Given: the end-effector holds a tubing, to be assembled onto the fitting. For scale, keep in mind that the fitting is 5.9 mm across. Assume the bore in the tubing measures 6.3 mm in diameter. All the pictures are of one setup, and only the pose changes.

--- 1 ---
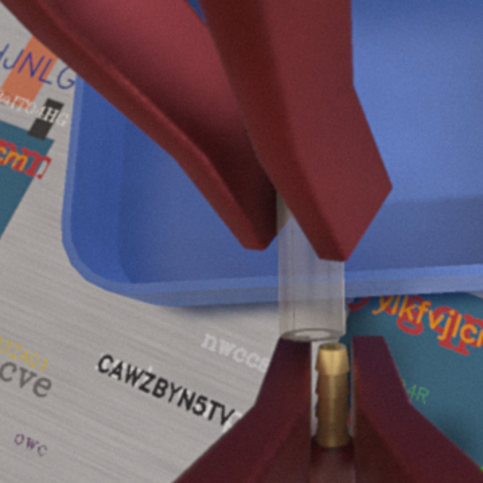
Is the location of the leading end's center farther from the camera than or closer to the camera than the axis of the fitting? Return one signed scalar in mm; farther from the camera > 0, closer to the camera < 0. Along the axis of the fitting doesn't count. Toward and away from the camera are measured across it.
1.9
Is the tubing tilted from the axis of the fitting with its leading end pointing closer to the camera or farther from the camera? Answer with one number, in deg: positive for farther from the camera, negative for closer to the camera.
-4.4

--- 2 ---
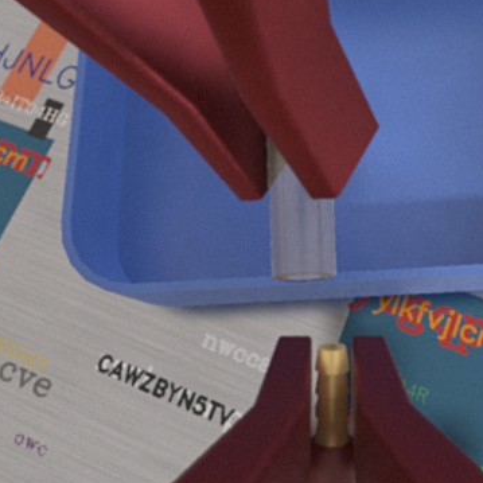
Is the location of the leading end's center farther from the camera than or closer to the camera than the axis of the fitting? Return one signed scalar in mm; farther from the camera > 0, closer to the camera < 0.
4.5
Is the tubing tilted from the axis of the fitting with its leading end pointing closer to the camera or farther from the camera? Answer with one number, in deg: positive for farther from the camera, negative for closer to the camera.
-2.6

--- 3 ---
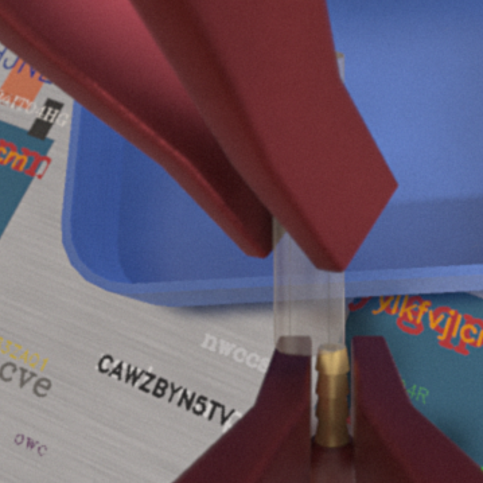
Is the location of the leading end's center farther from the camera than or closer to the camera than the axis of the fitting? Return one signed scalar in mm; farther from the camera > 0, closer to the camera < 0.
-4.4
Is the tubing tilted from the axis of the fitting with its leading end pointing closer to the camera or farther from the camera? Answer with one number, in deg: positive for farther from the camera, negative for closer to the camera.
0.0

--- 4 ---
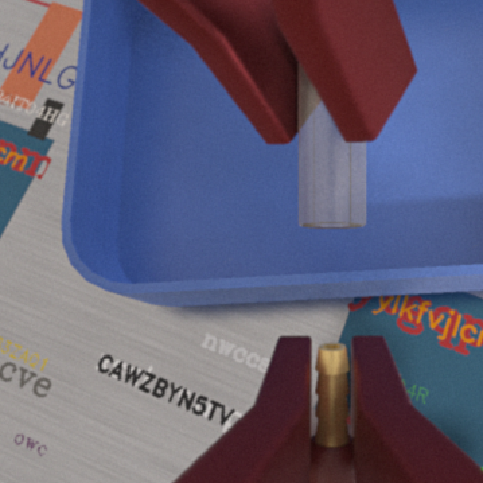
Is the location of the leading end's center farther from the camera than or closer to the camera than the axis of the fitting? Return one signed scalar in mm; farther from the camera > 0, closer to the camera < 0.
0.0
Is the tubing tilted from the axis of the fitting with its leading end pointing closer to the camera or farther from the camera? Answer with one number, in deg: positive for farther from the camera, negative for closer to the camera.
0.0

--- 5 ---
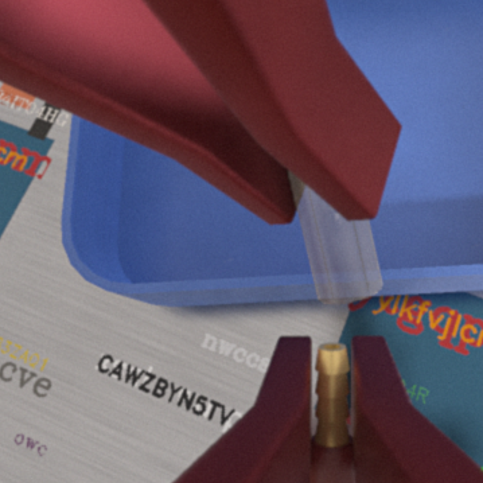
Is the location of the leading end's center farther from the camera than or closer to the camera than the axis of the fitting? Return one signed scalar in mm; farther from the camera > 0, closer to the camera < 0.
1.4
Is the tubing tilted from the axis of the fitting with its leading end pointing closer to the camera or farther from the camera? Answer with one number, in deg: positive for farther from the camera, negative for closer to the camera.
6.0

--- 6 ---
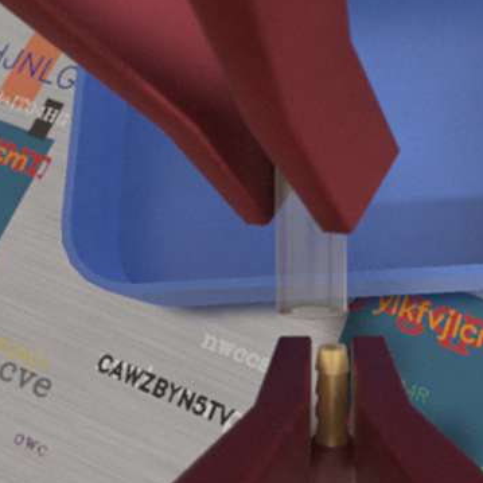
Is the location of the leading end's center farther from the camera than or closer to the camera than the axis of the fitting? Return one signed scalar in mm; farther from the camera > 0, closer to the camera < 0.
-3.9
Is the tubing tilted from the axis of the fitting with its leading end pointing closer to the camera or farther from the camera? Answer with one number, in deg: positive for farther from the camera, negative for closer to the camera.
0.0
